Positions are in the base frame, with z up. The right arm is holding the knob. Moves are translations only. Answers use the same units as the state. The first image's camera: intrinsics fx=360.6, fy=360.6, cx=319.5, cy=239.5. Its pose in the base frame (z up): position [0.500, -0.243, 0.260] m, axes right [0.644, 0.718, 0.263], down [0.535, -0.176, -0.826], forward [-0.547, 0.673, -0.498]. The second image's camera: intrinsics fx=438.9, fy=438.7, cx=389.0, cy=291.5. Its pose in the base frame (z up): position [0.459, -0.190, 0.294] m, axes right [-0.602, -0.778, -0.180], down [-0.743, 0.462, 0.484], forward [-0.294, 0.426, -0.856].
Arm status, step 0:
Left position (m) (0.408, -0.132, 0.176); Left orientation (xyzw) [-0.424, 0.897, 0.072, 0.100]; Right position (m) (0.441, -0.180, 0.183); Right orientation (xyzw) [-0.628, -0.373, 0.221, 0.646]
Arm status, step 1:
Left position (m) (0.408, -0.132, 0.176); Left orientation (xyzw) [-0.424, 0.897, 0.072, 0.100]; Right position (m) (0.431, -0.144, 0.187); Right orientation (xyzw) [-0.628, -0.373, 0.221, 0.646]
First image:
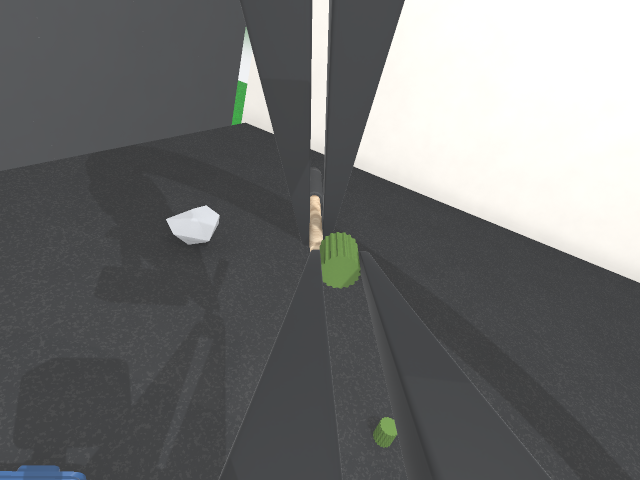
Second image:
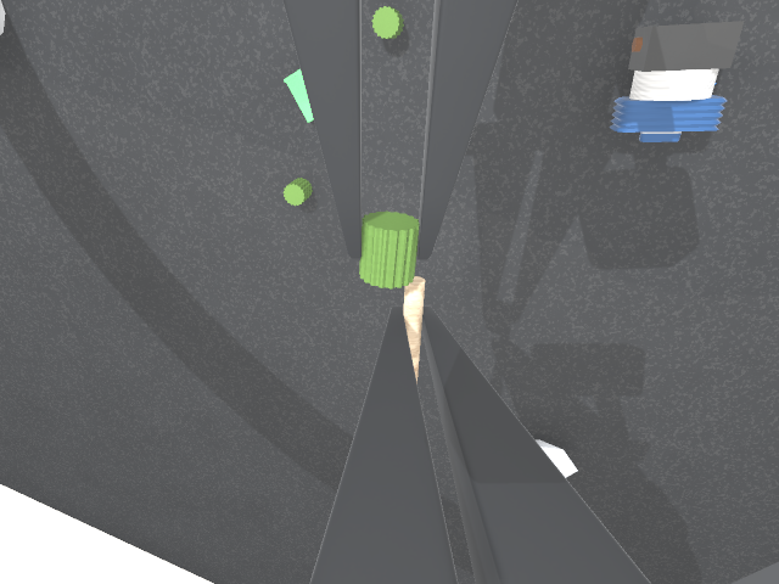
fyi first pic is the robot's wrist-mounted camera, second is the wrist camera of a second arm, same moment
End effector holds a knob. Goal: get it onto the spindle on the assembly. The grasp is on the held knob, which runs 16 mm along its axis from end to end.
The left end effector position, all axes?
(0.408, -0.132, 0.176)
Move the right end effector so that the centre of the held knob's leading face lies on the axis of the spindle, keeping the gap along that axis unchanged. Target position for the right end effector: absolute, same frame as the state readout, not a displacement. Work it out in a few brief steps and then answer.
Now at (0.431, -0.144, 0.187)
Move by (-0.005, -0.006, -0.006)
x: 0.431 - 0.005 = 0.426
y: -0.144 - 0.006 = -0.150
z: 0.187 - 0.006 = 0.181
Final answer: (0.426, -0.150, 0.181)
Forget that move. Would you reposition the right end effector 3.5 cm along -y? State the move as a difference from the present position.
(0.000, -0.035, 0.000)
